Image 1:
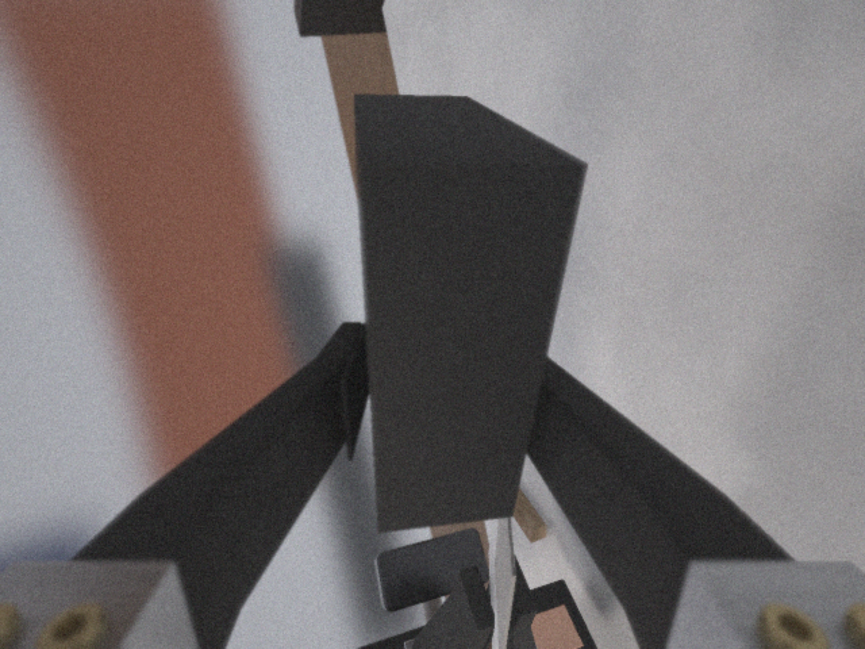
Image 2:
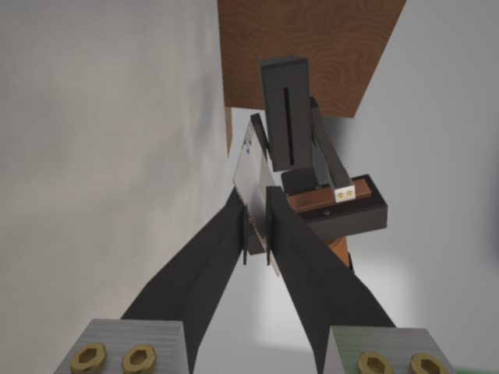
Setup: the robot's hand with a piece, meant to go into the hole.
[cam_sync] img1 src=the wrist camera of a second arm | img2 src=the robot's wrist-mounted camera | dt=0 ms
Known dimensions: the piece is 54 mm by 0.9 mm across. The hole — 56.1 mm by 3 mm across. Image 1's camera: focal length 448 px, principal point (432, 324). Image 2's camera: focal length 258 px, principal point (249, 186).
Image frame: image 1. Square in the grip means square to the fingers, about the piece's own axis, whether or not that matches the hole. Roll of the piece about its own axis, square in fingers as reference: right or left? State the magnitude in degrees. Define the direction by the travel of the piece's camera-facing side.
left, 21°
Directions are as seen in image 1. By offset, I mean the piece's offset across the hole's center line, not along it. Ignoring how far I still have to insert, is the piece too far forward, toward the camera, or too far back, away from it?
It's too far forward.
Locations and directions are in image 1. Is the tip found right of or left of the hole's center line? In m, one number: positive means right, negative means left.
0.024
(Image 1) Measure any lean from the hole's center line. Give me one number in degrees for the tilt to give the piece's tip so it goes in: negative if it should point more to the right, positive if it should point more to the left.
-3°
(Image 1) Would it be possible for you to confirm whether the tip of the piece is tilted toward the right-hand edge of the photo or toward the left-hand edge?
It is tilted toward the left-hand edge.
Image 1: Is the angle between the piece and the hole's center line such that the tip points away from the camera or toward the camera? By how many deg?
toward, 1°
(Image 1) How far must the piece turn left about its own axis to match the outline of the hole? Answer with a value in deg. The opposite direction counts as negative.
-13
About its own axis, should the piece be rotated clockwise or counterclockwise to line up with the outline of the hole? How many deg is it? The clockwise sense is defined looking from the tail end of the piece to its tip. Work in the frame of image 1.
clockwise, 13°
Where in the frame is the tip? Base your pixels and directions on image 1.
(506, 476)
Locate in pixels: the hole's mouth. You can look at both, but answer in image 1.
(427, 425)
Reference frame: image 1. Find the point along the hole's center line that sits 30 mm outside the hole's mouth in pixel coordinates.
(425, 491)
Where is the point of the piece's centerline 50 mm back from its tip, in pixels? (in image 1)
(497, 571)
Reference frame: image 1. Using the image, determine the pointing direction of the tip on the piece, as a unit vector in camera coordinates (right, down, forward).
[-0.03, -0.83, -0.55]
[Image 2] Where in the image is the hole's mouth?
(289, 129)
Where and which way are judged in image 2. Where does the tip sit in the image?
(263, 155)
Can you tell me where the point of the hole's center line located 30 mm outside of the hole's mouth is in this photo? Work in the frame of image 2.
(295, 143)
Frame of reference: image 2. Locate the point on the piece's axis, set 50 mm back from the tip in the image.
(261, 191)
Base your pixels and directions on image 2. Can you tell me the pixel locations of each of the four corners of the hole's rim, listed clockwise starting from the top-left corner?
(283, 88), (288, 87), (294, 165), (290, 165)
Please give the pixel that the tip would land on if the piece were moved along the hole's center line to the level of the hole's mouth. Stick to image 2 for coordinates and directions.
(263, 151)
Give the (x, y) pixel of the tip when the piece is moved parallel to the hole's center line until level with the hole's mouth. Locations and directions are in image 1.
(509, 456)
